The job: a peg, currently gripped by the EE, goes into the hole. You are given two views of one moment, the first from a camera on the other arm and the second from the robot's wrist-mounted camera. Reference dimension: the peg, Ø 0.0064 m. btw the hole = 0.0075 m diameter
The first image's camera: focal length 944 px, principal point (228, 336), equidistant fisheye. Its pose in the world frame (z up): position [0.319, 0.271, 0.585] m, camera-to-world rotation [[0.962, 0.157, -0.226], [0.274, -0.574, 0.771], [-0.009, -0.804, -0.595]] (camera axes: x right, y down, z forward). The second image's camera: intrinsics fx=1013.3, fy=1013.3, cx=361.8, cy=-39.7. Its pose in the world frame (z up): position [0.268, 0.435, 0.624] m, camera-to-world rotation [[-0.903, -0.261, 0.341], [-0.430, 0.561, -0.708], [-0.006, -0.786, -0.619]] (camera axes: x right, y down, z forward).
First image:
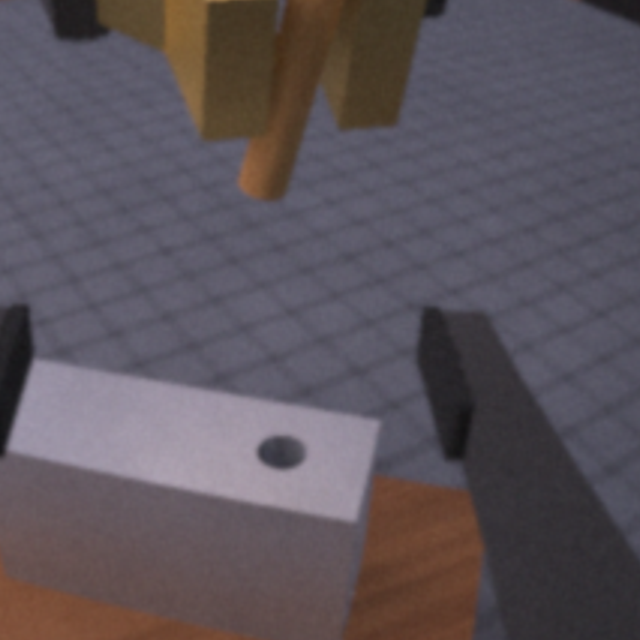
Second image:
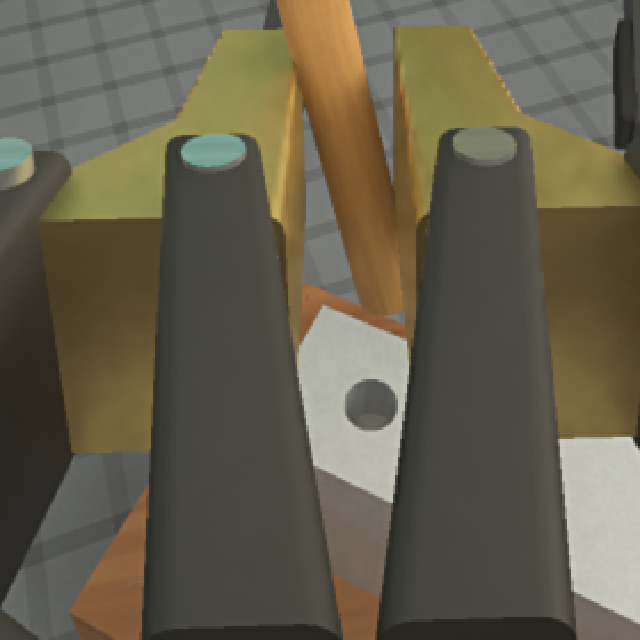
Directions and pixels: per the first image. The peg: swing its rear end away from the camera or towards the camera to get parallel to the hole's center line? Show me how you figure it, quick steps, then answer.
If it were straight, the peg would be seen about 63° from end-on
It's seen about 56° from end-on
Its rear end leans 63 - 56 = 7° towards the camera, so its leading end points away from the camera
Answer: away
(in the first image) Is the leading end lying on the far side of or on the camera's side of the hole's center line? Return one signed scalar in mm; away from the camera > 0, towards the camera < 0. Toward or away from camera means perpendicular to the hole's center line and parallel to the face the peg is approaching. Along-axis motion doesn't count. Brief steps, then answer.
The first image: leading end at (262, 186), hole at (282, 452)
The second image: leading end at (387, 292), hole at (370, 404)
Let g be the gap along the axis, d the offset away from the first image's camera, and s the offset to the right in the first image
s ≈ -3.5 mm
In the first image it looks 34.0 mm out along the axis: 0.73 g + 0.69 d + 0.01 s = 34.0
In the second image it looks 11.1 mm out along the axis: 0.47 g - 0.86 d + 0.19 s = 11.1
Solving: g = 39.3 mm, d = 7.8 mm
Answer: 7.8
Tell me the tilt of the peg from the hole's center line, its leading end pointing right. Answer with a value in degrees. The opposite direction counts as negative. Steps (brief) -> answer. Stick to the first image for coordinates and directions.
Leading end at (262, 186)
20 mm back along its center line: (300, 51)
If it were straight, that would be at (264, 39)
The difference has a component of 36.5 px right
At about 8.43 px/mm, that's 36.5 / 8.43 = 4.3 mm
Its rear end leans asin(4.3 / 20) = 12° that way, so its leading end points left
Answer: -12
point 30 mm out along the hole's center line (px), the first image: (288, 280)
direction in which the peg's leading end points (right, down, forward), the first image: [-0.20, 0.70, 0.68]
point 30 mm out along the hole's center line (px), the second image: (370, 275)
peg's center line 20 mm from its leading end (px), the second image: (350, 148)
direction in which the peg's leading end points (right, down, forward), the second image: [0.19, 0.86, 0.47]
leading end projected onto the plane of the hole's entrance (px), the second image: (384, 466)
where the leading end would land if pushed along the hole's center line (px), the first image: (259, 416)
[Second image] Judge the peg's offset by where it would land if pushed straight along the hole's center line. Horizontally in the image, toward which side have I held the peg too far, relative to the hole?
The right.
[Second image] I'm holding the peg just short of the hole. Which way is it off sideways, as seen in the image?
Right.
